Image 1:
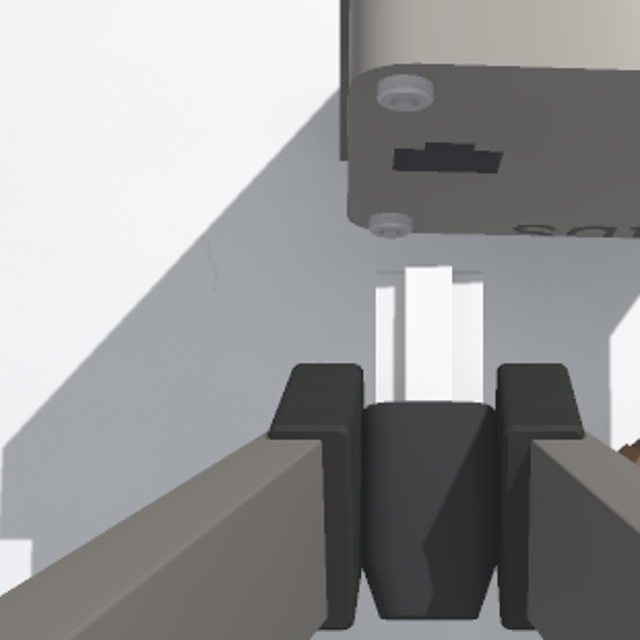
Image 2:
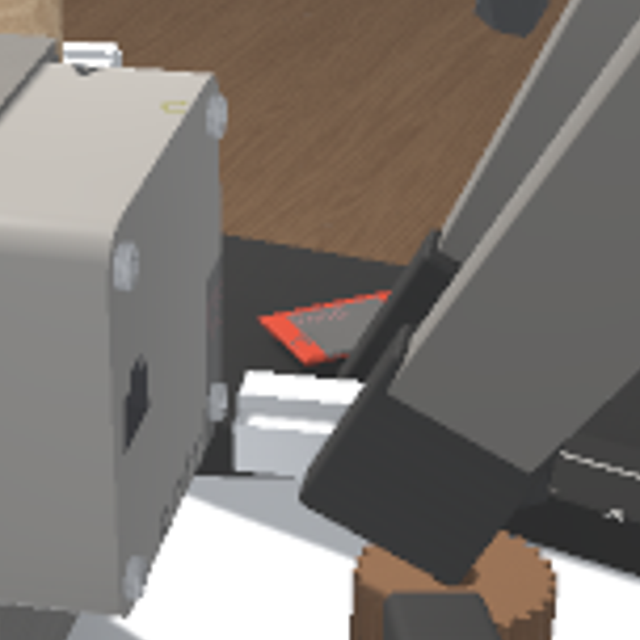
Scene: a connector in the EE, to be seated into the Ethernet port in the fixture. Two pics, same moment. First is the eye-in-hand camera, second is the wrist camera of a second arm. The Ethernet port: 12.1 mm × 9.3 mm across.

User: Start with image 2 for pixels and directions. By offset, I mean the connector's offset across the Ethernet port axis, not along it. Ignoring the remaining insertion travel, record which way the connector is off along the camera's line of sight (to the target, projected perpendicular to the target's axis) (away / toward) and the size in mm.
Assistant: Toward, 1.9 mm
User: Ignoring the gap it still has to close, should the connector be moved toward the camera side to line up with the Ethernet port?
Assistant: No
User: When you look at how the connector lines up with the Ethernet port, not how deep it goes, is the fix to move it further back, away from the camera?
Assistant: Yes
